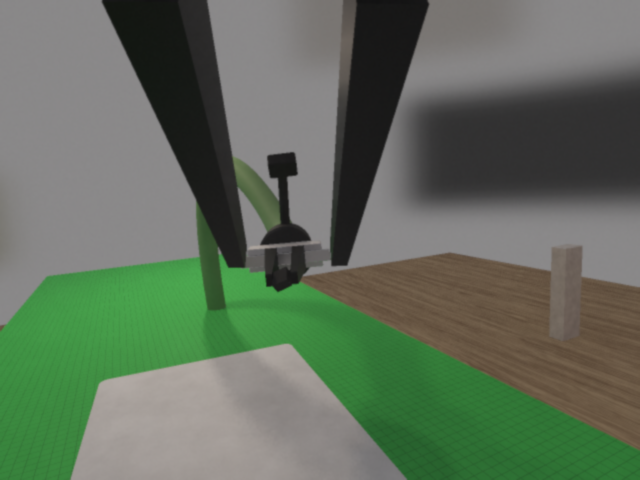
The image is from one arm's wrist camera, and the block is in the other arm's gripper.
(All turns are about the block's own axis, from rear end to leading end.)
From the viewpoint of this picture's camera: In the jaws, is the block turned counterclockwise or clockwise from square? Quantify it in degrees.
Counterclockwise, 25 deg

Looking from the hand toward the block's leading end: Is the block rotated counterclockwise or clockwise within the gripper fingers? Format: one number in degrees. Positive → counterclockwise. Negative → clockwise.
-25
